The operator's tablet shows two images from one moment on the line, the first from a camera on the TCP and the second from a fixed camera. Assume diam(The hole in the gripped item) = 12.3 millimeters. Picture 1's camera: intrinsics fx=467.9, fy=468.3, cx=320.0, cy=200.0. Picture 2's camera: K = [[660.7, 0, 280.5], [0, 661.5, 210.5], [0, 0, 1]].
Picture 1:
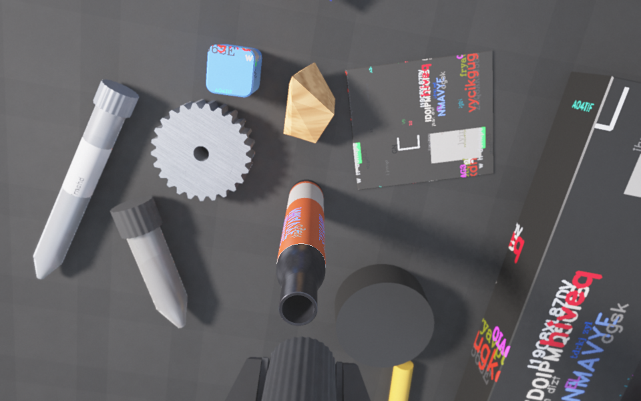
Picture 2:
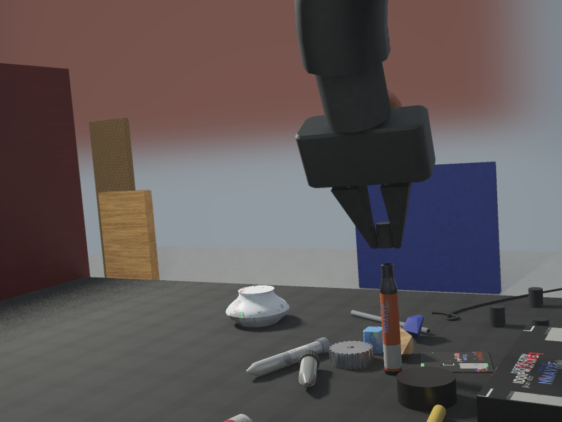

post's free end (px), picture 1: (298, 309)
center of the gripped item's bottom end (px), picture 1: (302, 364)
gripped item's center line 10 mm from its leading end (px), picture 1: (300, 392)
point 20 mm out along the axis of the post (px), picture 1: (294, 352)
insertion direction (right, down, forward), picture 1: [-0.01, -0.32, 0.95]
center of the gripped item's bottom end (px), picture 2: (386, 247)
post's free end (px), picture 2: (387, 264)
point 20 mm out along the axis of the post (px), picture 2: (385, 243)
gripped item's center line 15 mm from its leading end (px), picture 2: (385, 231)
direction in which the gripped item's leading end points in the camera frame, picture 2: [0.10, 0.99, 0.09]
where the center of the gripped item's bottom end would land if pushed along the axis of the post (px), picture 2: (387, 265)
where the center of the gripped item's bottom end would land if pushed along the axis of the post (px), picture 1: (304, 325)
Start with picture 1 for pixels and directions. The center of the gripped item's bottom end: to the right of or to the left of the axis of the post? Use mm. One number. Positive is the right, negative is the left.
2.1
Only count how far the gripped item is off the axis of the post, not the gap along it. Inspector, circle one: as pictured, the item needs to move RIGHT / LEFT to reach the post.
Left
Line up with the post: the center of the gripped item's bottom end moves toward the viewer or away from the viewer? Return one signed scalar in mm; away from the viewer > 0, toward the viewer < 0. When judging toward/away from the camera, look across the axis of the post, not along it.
-5.5
